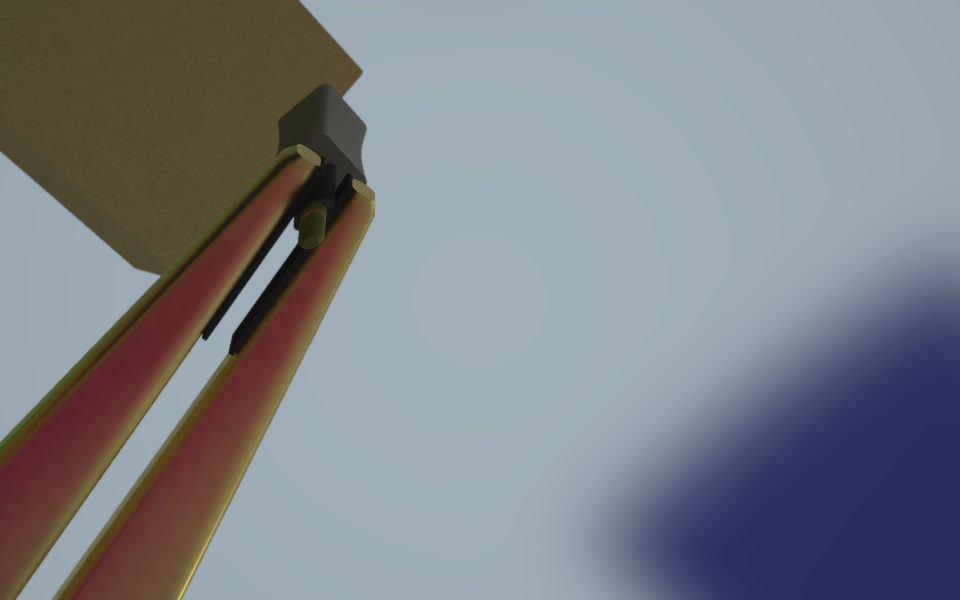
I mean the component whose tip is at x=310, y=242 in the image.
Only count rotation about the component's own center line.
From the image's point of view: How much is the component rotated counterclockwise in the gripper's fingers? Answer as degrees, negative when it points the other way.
-15.6

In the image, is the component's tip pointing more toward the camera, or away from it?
Toward

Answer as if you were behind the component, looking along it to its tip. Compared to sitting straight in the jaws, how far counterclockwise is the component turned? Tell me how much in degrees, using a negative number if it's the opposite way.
15.6
